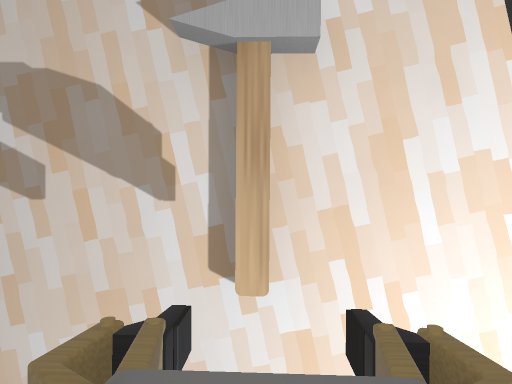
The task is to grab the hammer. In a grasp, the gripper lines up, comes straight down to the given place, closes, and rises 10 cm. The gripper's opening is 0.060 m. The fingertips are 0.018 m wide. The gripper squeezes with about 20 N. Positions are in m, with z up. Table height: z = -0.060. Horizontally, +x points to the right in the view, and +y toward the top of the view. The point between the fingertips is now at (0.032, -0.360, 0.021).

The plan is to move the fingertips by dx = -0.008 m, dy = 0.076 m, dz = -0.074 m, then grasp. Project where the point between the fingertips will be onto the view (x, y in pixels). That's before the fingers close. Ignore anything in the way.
(255, 155)

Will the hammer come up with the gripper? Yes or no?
Yes

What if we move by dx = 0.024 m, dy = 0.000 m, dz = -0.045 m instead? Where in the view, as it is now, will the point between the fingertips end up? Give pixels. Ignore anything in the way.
(313, 292)

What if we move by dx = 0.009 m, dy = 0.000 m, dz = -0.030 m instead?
(287, 302)

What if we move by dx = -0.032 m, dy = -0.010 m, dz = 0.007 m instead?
(182, 363)
